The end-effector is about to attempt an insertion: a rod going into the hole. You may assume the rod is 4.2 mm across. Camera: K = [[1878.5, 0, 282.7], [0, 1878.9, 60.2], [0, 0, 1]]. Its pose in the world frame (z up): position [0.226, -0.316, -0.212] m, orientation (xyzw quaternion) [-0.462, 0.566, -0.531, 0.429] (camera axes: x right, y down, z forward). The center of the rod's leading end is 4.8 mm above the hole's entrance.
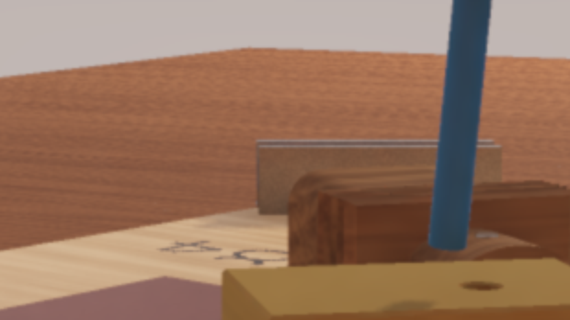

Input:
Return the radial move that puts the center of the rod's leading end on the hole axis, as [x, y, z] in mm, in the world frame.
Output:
[1.3, -4.3, 0.0]

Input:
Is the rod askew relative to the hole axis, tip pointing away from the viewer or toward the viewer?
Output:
Away

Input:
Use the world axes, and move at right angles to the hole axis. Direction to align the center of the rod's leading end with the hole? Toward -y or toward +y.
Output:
-y

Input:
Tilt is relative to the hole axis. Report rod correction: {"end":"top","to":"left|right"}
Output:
{"end":"top","to":"left"}

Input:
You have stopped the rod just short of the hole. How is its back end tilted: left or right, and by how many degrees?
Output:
Right, 5°

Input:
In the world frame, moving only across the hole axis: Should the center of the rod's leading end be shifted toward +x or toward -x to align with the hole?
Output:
+x

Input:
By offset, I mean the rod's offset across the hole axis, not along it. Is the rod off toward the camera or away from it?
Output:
toward

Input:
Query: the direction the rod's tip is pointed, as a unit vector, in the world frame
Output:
[0.13, 0.05, -0.99]
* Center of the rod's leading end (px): (447, 245)
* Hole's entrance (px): (480, 285)
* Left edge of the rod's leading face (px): (427, 243)
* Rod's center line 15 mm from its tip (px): (461, 109)
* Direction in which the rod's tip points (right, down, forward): [-0.08, 0.98, 0.19]
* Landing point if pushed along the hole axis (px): (446, 289)
